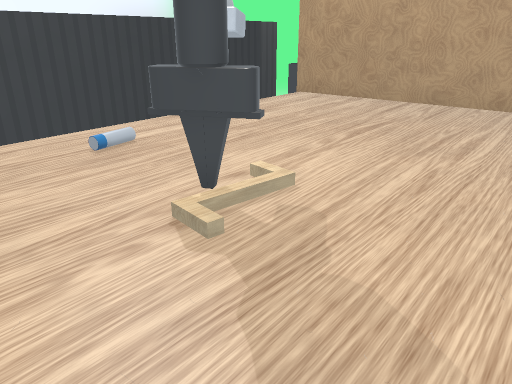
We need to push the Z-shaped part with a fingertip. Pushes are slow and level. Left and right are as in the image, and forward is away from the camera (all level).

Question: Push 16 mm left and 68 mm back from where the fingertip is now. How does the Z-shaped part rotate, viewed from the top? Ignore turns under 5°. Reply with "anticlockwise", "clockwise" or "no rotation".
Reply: anticlockwise
